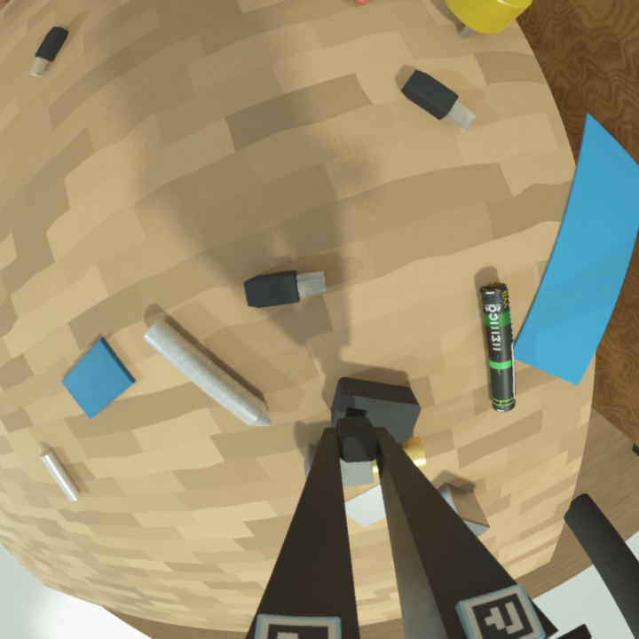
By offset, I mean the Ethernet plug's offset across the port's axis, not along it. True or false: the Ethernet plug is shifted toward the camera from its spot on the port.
True
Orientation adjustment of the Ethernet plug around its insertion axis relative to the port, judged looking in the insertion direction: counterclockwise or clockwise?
clockwise
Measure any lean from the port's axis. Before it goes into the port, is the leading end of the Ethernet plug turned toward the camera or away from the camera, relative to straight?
away
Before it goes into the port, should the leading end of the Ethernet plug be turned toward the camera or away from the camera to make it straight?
toward
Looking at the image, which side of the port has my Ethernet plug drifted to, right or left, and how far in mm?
Left, 4.3 mm
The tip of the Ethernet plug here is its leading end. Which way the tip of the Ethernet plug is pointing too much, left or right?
It points too much to the left.
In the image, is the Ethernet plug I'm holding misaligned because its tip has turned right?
No
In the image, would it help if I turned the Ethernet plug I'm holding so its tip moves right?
Yes
